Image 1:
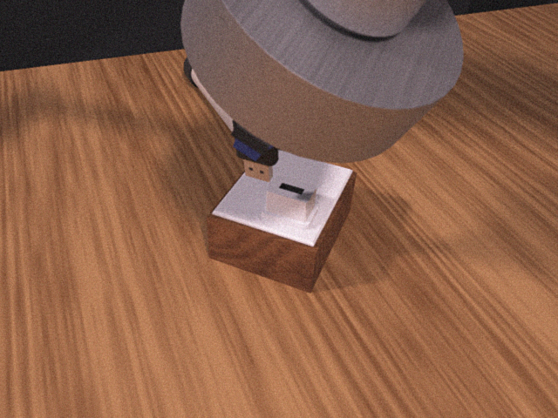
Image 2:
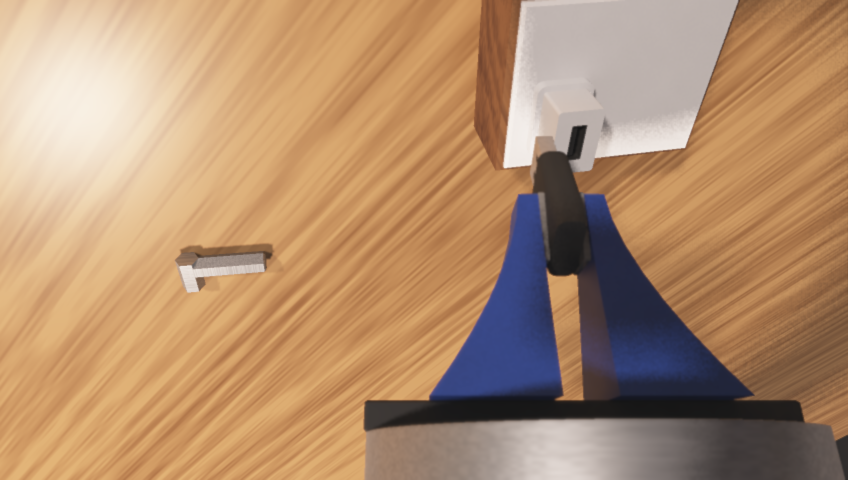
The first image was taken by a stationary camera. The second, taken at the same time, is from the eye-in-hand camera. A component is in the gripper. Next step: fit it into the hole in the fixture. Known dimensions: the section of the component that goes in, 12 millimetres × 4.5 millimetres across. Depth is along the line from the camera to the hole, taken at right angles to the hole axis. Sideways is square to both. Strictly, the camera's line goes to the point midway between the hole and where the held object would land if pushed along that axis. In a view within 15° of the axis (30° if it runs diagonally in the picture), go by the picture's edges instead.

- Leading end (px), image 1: (259, 175)
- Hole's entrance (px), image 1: (291, 188)
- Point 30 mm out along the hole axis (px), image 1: (295, 137)
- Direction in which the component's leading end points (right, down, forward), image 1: [0.02, 0.63, 0.78]
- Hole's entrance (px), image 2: (576, 143)
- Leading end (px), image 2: (540, 154)
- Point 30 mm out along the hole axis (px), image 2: (619, 202)
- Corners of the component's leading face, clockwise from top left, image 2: (535, 135), (552, 135), (546, 173), (529, 173)
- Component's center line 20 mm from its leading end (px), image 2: (553, 201)
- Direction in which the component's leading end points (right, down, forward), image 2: [0.00, -0.67, 0.74]
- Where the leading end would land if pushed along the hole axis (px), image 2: (520, 121)
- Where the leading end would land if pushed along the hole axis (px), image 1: (258, 205)
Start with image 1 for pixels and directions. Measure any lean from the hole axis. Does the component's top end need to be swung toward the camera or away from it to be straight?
The top end needs to be swung away from the camera.
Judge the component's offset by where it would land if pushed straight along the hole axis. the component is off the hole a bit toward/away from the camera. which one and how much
toward, 14.3 mm
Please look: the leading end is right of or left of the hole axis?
Left
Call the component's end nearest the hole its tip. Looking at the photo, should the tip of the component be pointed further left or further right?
It should be pointed further left.
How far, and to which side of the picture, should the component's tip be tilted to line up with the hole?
3.9° to the left
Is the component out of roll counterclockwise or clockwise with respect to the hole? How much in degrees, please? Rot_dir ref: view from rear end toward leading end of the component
0.0 degrees
